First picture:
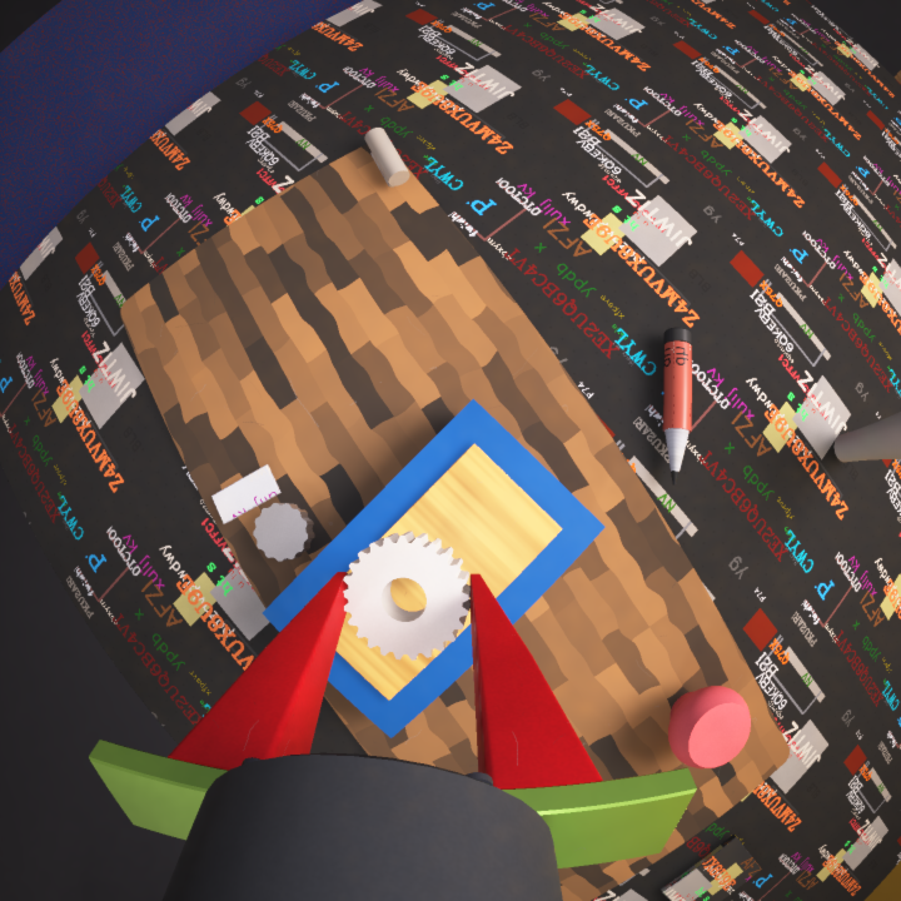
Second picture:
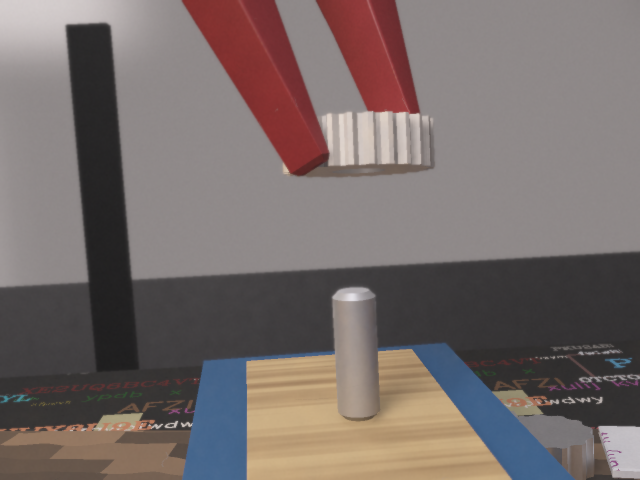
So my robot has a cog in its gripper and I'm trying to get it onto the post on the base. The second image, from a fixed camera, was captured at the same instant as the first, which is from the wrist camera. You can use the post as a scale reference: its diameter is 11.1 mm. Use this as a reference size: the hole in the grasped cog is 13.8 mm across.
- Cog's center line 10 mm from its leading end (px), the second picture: [357, 132]
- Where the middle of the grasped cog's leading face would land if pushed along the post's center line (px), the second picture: [363, 286]
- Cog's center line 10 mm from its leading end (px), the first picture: [405, 598]
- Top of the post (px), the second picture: [353, 290]
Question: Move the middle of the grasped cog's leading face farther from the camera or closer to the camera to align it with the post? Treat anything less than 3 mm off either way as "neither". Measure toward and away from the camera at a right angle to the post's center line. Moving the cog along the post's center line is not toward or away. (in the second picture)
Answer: Closer
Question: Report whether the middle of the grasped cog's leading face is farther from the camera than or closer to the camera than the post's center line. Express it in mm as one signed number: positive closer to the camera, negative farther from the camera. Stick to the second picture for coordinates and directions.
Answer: -4
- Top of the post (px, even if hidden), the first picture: [431, 577]
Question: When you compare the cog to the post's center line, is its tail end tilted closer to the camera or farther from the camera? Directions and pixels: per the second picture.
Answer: Farther
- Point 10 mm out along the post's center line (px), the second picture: [351, 251]
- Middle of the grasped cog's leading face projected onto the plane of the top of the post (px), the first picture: [417, 579]
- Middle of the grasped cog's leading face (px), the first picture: [411, 590]
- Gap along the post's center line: 30 mm
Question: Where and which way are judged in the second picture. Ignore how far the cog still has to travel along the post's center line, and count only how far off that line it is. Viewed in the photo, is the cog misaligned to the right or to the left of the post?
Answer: Right
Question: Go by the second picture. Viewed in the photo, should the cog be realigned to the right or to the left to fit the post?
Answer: Left
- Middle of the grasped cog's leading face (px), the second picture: [358, 171]
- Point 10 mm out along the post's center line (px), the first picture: [430, 580]
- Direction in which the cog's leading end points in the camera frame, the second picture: [0.04, 1.00, 0.00]
